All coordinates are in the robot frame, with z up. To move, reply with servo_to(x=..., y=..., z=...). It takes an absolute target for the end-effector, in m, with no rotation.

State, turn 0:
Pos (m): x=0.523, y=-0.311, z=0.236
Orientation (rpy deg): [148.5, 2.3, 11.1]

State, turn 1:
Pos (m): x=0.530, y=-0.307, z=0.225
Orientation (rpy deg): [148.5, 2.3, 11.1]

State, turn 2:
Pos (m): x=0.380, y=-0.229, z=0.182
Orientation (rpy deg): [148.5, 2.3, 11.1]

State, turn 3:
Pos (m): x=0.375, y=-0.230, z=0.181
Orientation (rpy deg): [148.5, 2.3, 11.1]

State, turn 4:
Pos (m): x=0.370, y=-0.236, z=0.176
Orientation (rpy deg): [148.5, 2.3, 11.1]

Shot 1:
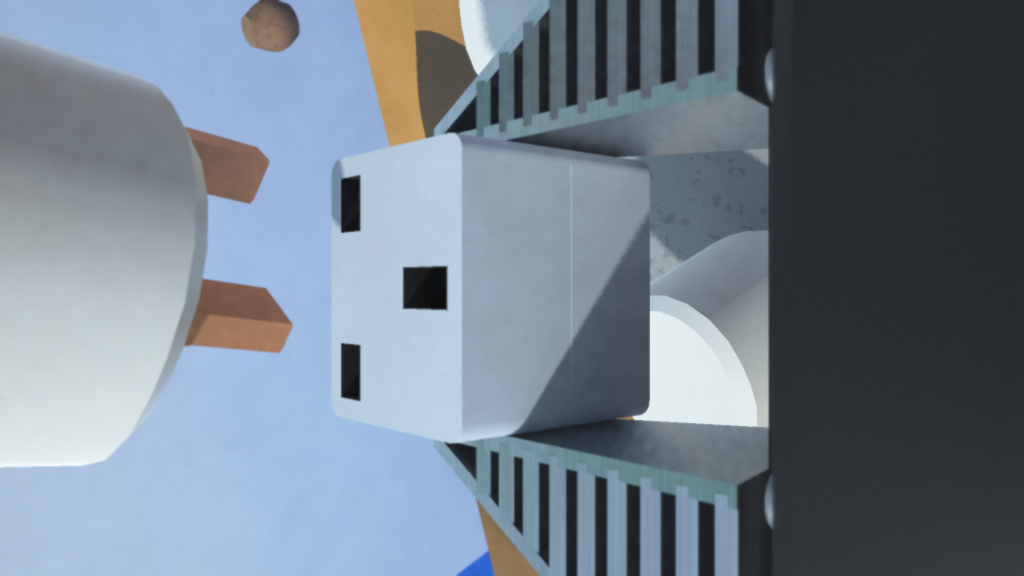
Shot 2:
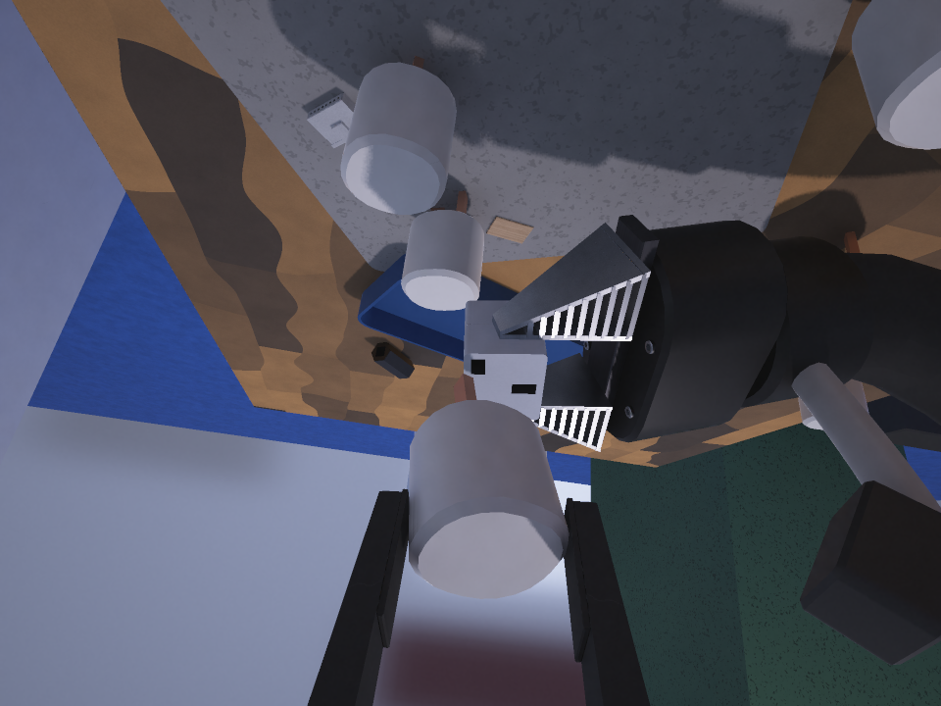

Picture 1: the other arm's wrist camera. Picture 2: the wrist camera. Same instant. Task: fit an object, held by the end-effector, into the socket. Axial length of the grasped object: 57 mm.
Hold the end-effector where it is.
servo_to(x=0.370, y=-0.236, z=0.176)
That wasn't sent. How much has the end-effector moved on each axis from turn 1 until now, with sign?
x=-0.160, y=0.071, z=-0.049
